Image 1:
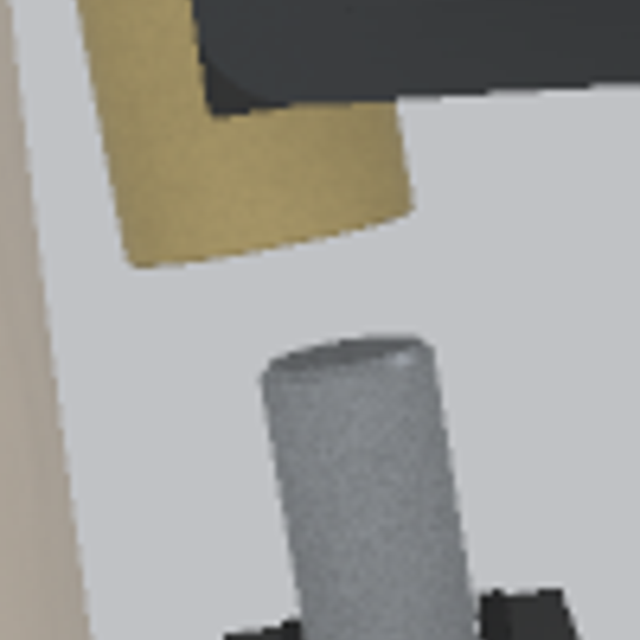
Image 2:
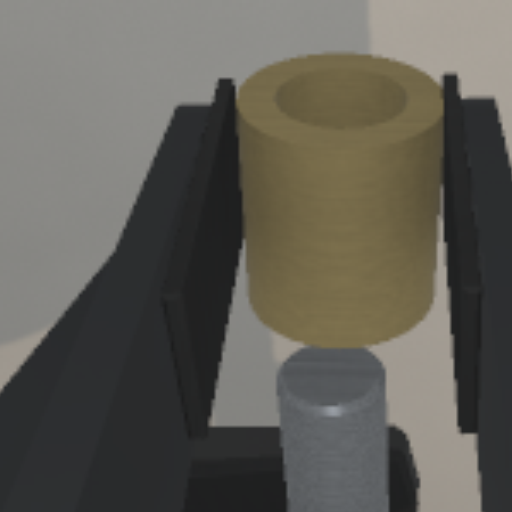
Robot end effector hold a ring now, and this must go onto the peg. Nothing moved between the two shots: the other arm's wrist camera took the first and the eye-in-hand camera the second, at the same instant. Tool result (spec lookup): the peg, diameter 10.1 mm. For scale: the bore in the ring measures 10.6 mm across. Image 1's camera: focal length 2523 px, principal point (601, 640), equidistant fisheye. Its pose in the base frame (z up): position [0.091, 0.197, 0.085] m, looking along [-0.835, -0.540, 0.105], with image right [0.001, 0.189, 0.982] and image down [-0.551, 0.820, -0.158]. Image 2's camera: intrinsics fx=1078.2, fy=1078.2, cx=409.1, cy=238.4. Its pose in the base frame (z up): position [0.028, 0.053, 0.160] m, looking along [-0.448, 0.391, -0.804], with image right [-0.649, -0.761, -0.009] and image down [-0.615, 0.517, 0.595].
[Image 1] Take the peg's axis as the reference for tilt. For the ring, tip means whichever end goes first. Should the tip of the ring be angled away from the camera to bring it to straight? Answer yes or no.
yes
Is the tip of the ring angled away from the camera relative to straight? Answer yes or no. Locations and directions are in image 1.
no
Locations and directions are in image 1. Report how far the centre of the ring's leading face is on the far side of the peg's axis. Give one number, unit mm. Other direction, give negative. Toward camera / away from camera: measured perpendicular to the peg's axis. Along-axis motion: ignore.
1.1
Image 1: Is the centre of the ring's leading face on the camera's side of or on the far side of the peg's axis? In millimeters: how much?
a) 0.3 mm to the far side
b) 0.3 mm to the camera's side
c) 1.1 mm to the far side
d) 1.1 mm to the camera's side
c
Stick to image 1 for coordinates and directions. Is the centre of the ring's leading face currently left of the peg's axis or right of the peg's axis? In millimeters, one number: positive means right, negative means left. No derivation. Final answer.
-3.1
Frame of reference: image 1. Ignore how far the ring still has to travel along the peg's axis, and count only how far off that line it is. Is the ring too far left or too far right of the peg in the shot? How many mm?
Left, 3.1 mm
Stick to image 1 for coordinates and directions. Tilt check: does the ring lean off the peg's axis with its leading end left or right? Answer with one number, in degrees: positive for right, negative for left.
1
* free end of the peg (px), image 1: (344, 352)
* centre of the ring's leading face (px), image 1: (271, 237)
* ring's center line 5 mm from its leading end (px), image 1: (254, 151)
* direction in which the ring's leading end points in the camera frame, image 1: [0.17, 0.95, 0.26]
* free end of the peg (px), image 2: (330, 372)
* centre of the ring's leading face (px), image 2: (341, 291)
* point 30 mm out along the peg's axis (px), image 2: (313, 77)
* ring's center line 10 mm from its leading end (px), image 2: (341, 196)
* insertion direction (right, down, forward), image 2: [0.00, 0.81, 0.58]
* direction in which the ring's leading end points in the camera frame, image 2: [-0.03, 0.83, 0.56]
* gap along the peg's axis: 7.0 mm
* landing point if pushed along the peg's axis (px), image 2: (344, 349)
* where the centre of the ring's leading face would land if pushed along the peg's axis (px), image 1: (290, 358)
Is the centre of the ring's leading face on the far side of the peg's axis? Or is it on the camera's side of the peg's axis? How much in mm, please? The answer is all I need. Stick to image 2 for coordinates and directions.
3.0 mm to the far side
